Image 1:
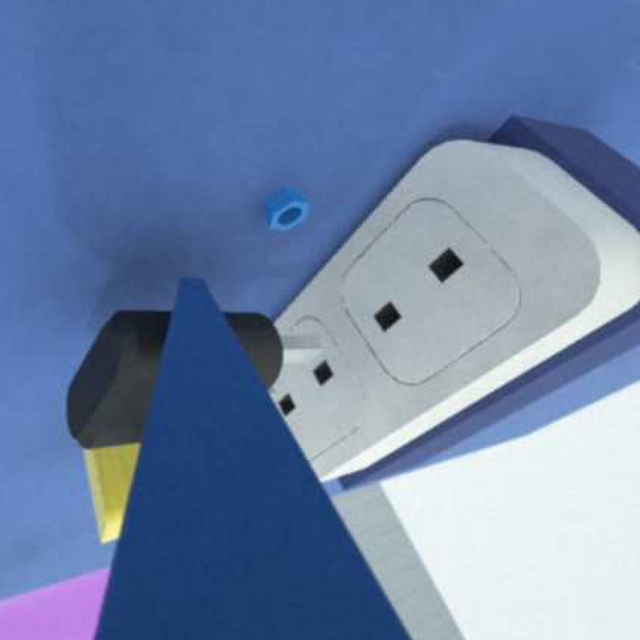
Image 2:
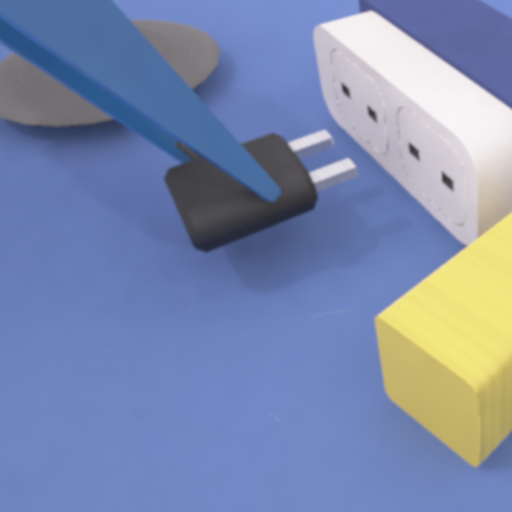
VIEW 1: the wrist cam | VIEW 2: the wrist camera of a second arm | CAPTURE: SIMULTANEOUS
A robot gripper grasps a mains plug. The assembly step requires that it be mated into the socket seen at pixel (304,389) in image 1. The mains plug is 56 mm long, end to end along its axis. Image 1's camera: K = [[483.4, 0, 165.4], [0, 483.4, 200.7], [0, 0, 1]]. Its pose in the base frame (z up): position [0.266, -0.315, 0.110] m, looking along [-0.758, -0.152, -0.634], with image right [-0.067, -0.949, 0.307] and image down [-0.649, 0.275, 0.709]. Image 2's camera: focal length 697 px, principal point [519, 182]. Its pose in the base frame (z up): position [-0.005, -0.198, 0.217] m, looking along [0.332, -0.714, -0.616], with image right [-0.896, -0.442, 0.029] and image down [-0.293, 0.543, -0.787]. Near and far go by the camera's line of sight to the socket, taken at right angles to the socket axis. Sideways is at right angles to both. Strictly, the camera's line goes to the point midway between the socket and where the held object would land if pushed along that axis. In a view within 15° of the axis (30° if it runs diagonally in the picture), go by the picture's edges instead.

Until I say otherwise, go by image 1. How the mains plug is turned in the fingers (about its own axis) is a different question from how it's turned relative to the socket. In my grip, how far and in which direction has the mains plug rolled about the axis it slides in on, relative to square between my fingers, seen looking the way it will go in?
30° clockwise

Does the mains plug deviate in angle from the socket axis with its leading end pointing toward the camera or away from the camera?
away

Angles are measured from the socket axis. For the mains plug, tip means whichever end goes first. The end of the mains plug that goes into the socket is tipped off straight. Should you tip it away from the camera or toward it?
toward

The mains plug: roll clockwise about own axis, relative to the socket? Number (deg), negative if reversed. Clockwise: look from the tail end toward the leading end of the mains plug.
-2

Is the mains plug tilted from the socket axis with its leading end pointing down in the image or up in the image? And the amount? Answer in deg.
down, 5 deg

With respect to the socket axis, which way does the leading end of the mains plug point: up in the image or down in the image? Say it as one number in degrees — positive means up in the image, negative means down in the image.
-5

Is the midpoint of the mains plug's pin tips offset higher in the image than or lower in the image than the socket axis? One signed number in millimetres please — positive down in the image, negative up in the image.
-5

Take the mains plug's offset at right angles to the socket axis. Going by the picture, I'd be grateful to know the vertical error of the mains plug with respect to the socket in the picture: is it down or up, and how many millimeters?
Up, 5 mm

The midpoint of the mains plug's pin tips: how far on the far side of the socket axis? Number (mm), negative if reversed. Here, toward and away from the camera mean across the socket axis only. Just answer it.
-22

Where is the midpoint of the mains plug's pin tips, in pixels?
[290, 371]

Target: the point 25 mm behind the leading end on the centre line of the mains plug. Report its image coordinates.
[212, 375]

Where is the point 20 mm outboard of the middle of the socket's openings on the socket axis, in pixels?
[254, 399]

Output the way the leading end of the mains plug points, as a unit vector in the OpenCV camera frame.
[0.87, 0.13, 0.47]

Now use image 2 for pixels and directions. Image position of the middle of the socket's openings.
[430, 166]

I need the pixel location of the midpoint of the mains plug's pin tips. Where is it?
[341, 151]

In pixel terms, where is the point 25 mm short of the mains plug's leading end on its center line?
[273, 177]

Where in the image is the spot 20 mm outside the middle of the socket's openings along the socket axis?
[380, 186]

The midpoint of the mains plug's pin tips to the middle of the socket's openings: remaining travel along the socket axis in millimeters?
22 mm

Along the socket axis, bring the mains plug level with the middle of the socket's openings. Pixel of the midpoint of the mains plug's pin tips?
[396, 131]

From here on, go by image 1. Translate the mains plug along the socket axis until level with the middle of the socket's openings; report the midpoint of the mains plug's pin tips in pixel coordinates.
[349, 361]

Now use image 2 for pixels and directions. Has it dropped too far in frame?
No
